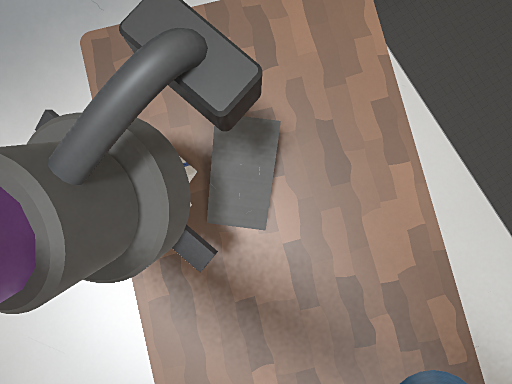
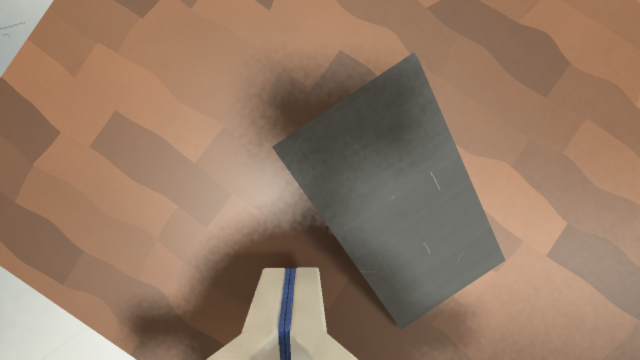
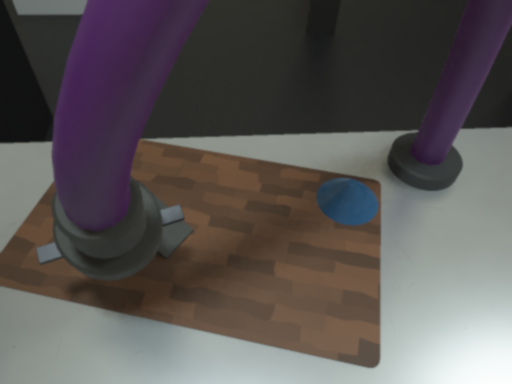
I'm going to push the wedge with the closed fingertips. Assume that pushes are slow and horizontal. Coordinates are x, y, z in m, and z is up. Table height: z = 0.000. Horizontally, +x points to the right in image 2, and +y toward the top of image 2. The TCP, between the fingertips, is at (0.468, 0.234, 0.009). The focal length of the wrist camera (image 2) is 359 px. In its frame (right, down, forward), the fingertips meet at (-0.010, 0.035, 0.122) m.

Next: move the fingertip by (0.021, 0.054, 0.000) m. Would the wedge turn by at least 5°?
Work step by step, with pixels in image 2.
The push goes from (291, 283) to (353, 123).
In image 2, it goes mostly up.
The center of mass is at (383, 183).
The push's line passes left of the center of mass.
Pushing up, left of the center of mass, turns it clockwise.
Answer: Yes
